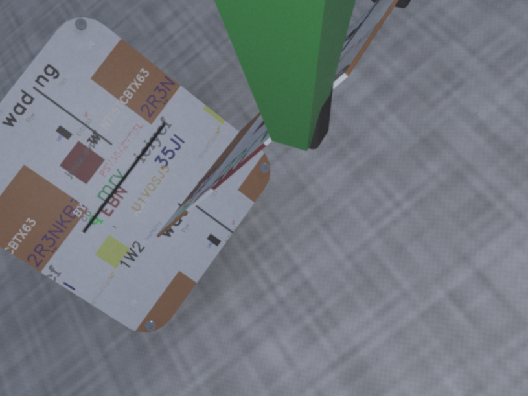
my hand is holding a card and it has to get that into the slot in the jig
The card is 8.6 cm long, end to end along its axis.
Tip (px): (202, 179)
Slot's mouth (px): (124, 177)
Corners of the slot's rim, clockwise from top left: (162, 124), (164, 126), (86, 231), (83, 229)
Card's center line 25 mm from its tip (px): (242, 143)
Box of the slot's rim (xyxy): [83, 124, 164, 231]
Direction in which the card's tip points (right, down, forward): [-0.53, 0.37, 0.76]
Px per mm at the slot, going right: 2.6
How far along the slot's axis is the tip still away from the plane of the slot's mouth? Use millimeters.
Unclear when looking along the axis: about 38 to 62 mm. A look from the side would settle it.
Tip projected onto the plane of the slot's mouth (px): (181, 175)
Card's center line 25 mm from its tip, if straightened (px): (217, 182)
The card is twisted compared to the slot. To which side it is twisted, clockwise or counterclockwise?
Clockwise
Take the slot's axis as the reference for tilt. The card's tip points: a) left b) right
a
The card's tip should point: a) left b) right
b
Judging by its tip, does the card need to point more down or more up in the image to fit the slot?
up
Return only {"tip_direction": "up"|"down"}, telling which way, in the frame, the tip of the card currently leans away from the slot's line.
{"tip_direction": "down"}
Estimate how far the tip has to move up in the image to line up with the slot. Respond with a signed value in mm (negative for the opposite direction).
-0.7
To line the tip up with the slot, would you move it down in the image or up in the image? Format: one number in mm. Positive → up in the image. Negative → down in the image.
-0.7
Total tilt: 33°
